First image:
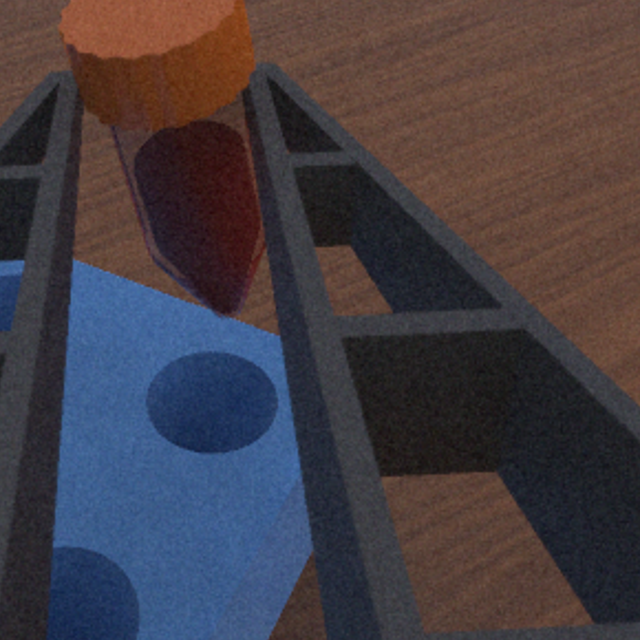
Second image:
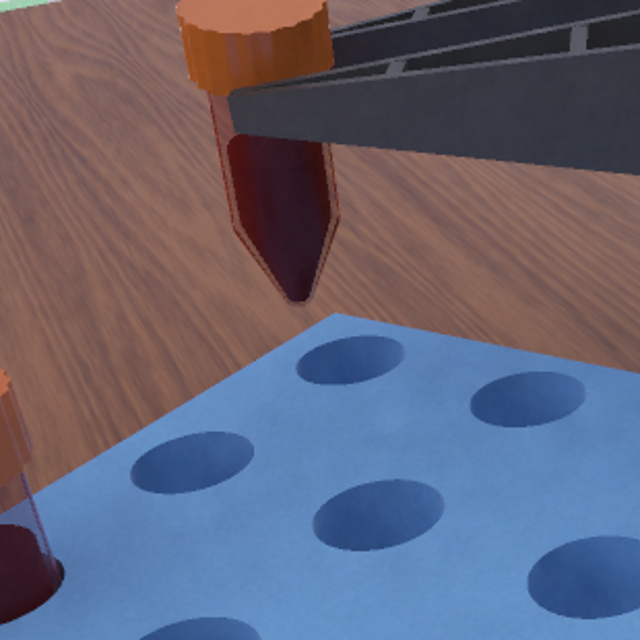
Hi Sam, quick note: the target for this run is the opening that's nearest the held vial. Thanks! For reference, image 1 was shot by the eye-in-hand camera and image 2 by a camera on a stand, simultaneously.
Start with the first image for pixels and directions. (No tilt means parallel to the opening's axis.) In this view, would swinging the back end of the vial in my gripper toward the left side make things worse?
Yes

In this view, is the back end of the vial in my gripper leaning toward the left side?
Yes

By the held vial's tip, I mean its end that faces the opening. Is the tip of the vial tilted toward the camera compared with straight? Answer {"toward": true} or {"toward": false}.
{"toward": false}

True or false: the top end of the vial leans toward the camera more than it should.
True

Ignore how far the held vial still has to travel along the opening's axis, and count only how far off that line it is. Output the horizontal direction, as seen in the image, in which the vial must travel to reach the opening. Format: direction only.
left

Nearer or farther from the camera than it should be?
farther

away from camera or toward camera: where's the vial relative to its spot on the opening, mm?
away from camera, 8.1 mm

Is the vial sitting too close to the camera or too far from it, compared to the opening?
Too far
